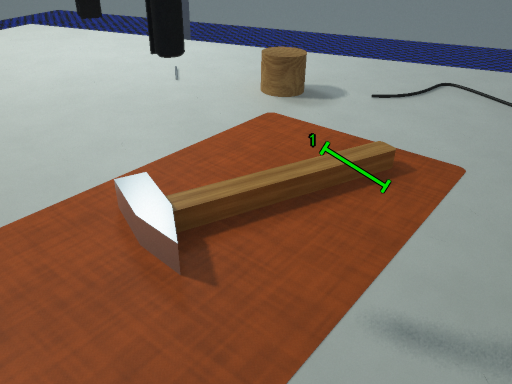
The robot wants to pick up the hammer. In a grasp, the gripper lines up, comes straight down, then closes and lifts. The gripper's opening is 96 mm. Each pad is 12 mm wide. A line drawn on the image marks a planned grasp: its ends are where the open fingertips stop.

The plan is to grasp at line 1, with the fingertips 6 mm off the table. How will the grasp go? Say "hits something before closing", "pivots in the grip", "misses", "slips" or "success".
pivots in the grip
